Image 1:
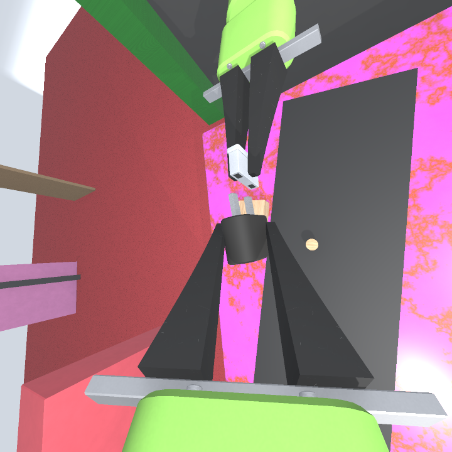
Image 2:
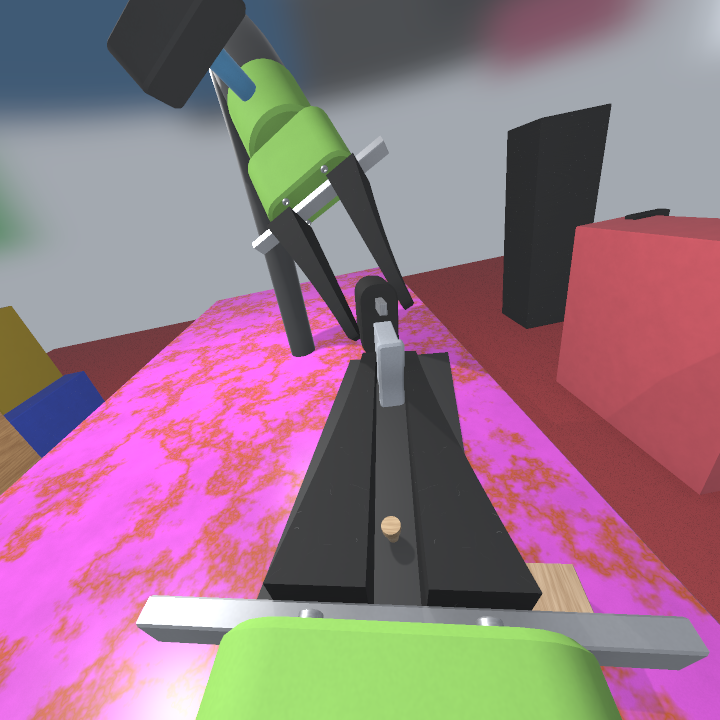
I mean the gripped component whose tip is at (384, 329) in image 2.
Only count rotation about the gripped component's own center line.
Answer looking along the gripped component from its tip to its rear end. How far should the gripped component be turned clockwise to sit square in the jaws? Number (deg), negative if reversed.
-31

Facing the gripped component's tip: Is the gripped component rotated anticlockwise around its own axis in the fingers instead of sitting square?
no

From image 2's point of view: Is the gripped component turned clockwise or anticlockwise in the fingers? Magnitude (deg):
clockwise, 31°

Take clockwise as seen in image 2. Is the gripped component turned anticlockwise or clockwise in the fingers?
clockwise
